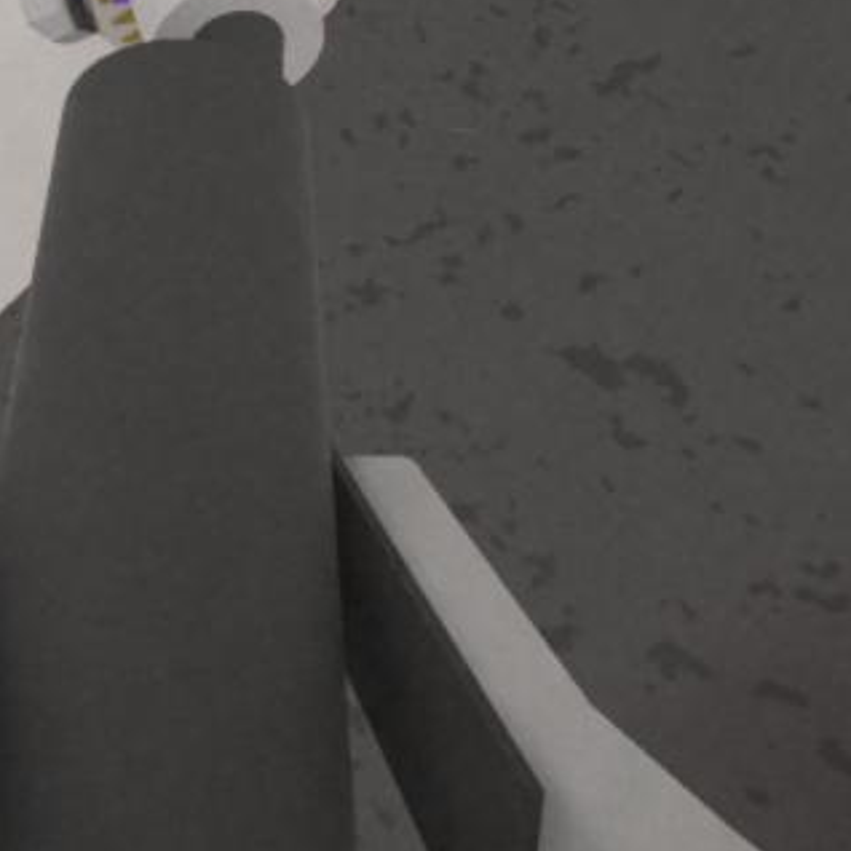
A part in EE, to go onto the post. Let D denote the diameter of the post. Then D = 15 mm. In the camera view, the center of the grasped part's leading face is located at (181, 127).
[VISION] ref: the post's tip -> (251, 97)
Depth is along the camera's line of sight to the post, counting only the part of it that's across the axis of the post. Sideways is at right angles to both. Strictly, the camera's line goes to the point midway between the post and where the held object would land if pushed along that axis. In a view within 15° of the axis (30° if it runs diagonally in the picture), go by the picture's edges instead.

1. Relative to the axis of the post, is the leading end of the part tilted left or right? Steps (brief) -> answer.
Leading end at (181, 127)
30 mm back along its center line: (157, 508)
If it were straight, that would be at (267, 522)
The difference has a component of 102.1 px left
At about 18.75 px/mm, that's 102.1 / 18.75 = 5.4 mm
Its back end leans asin(5.4 / 30) = 10° that way, so its leading end points right
So: Right

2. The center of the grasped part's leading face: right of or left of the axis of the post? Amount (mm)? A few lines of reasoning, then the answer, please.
Leading end at (181, 127), post at (251, 97)
Gap along the axis ≈ 1.8 mm
Pushed straight on, it lands at (177, 111)
Its miss has a component of 74.9 px left
Scale that way ≈ 13.56 px/mm
Offset = 74.9 / 13.56 = 5.5 mm
So: Left, 5.5 mm
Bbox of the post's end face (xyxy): [221, 75, 281, 118]
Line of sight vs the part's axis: 44°
